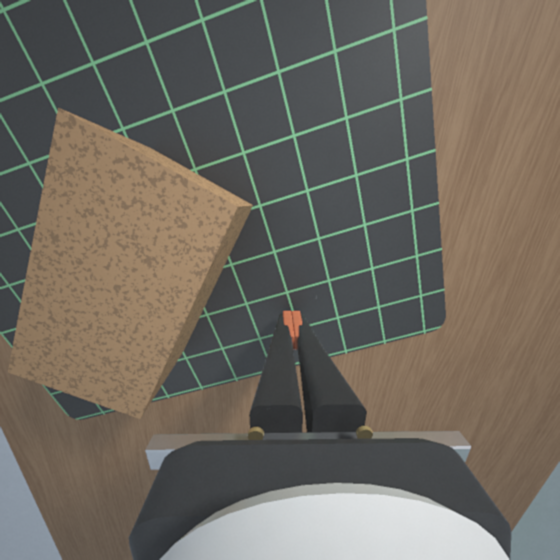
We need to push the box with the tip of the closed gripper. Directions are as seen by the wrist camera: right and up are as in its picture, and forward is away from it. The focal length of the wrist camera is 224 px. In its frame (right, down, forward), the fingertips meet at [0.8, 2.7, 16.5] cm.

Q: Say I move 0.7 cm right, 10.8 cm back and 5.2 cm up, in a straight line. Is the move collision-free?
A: Yes.

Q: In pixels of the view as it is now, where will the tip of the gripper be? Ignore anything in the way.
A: [338, 180]
